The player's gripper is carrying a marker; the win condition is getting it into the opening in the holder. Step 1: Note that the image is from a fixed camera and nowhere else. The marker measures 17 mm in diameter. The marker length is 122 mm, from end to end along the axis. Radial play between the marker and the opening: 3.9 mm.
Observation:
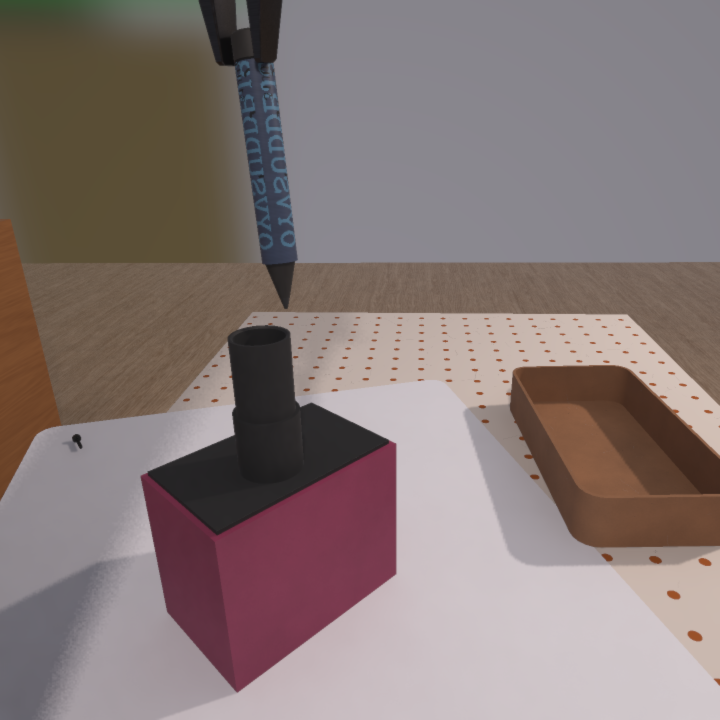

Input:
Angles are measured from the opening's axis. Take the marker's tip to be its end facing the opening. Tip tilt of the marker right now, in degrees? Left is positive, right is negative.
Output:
-3°
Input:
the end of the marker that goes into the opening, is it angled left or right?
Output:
right
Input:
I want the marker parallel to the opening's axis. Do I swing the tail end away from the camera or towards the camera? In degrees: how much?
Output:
towards, 8 degrees
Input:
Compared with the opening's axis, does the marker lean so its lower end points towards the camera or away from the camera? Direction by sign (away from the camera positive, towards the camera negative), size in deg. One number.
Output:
-8
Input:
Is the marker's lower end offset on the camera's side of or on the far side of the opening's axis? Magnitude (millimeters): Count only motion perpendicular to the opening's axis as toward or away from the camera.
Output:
far side, 14.7 mm
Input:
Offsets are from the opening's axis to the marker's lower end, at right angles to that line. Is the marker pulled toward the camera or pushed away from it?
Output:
pushed
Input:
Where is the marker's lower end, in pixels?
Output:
(286, 308)
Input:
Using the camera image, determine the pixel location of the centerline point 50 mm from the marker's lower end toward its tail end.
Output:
(272, 202)
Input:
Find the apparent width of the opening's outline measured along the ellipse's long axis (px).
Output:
54 px
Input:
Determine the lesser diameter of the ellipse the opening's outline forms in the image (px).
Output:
18 px
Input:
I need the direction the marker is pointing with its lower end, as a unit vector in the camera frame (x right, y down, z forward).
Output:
[0.10, 0.96, 0.26]
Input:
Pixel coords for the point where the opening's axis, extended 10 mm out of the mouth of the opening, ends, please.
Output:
(257, 315)
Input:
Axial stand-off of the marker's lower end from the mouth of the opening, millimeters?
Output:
7.4 mm
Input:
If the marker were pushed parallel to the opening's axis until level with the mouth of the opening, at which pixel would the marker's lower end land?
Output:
(287, 323)
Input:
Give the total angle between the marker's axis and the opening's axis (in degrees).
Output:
8 degrees
